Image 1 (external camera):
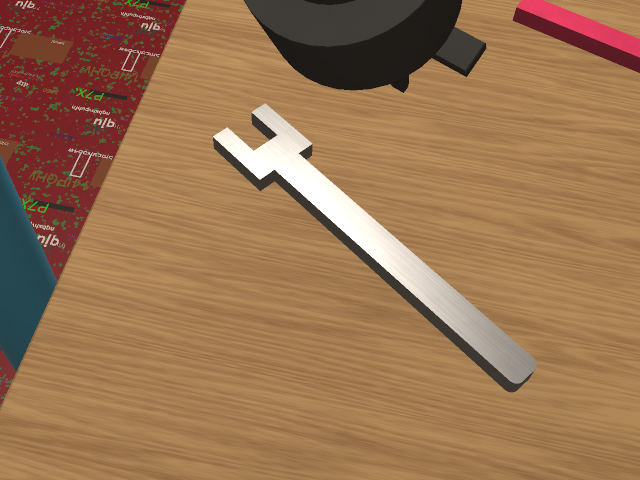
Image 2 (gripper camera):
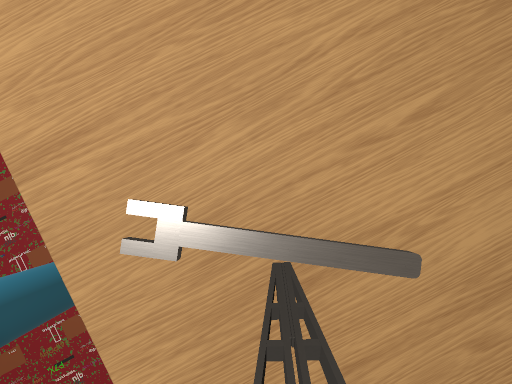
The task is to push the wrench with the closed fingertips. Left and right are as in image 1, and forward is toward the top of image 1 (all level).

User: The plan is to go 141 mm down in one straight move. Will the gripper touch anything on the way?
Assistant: Yes.
